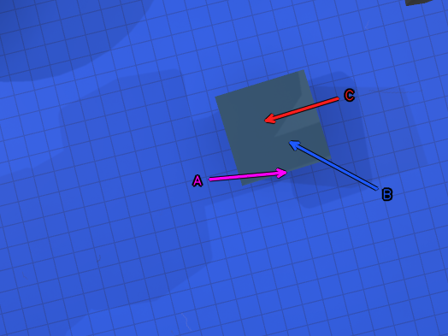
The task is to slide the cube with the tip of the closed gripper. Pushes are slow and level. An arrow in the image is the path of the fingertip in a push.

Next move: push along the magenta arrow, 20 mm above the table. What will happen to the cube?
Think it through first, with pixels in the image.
The push goes from [210, 179] to [284, 172].
In the image, it goes mostly right.
The center of mass is at [271, 130].
The push's line passes below the center of mass.
Pushing right, below the center of mass, turns it counterclockwise.
Answer: It slides, and turns counterclockwise by about 45° (seen from above).
